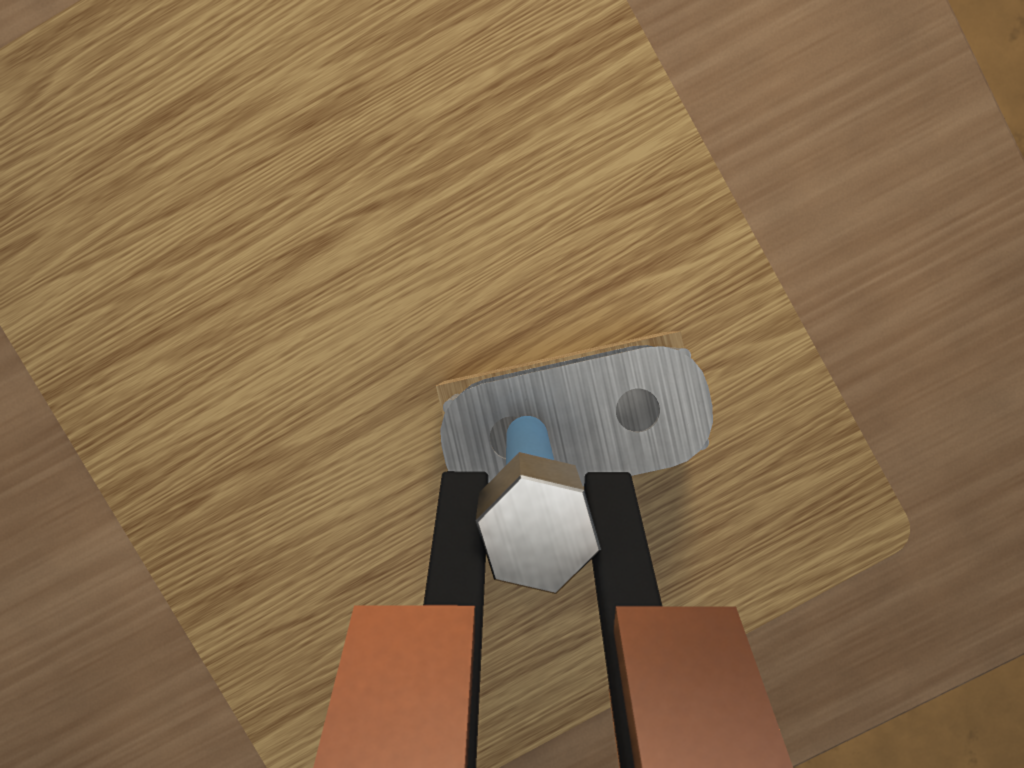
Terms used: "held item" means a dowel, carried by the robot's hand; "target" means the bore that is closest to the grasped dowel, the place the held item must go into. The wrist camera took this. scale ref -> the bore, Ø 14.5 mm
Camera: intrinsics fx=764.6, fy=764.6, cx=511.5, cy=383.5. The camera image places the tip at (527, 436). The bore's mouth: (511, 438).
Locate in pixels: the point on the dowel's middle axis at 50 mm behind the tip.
(532, 478)

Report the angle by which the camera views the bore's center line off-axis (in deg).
8°

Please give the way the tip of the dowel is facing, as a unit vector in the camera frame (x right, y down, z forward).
[-0.01, -0.15, 0.99]

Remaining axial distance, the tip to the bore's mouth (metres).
Hard to tell when looking along the axis: roughly 0.000 to 0.022 m. A look from the side would settle it.

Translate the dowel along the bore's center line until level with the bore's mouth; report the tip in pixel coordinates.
(526, 433)

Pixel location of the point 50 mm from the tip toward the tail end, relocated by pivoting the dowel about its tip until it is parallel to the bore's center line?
(528, 462)

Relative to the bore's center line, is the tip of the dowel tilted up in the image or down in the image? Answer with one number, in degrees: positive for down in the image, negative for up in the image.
-5

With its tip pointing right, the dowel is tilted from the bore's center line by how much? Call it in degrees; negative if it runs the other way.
-1

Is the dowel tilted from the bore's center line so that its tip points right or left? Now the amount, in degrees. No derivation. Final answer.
Left, 1°

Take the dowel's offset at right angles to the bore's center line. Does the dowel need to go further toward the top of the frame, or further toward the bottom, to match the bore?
Further toward the bottom
